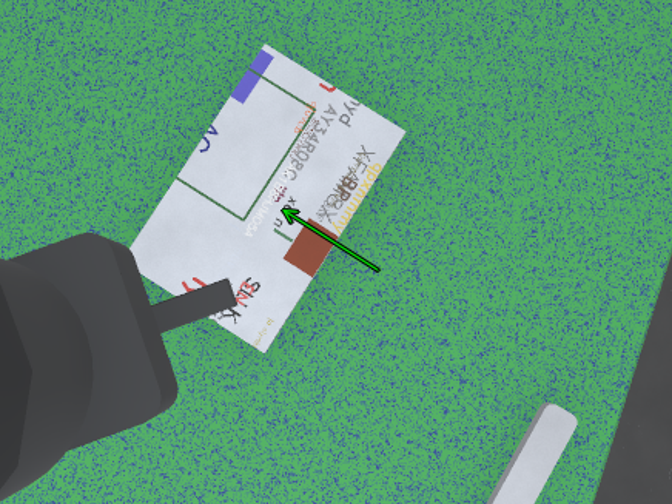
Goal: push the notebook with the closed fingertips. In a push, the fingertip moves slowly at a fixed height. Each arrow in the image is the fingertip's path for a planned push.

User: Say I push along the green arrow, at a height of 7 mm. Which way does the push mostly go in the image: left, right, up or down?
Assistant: left

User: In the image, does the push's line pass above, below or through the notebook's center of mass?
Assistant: Through it

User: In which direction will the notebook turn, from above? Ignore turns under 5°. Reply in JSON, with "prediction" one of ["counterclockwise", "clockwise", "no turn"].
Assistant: {"prediction": "no turn"}
